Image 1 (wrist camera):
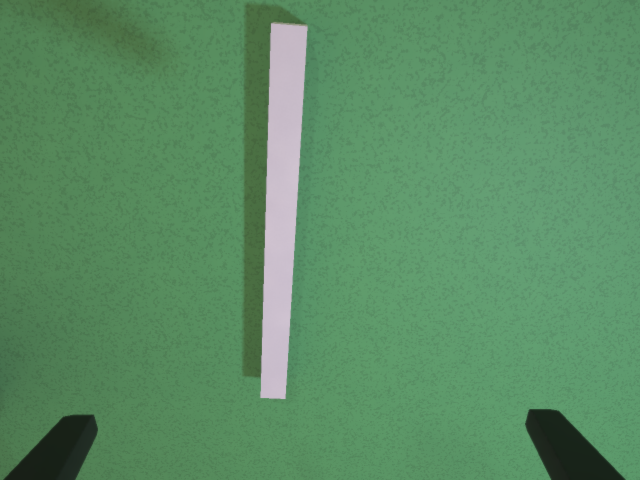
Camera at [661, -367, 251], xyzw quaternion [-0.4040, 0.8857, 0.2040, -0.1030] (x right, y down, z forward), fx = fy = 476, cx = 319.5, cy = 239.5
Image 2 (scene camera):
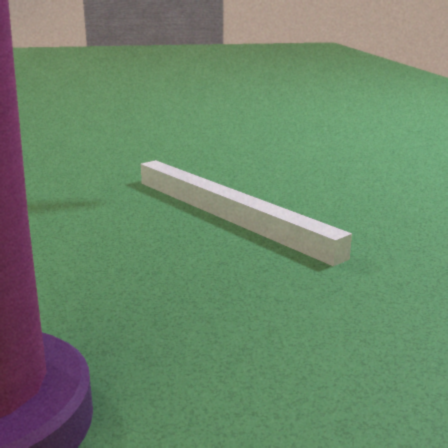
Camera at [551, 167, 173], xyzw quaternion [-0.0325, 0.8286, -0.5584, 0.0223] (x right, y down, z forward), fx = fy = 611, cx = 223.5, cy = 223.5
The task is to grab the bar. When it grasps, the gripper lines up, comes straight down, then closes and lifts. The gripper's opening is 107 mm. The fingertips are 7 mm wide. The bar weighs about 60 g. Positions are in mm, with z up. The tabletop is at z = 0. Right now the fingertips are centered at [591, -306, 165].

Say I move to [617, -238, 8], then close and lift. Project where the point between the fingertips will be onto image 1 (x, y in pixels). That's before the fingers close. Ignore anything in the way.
[190, 236]

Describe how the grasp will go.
A finger hits the bar on the way in.
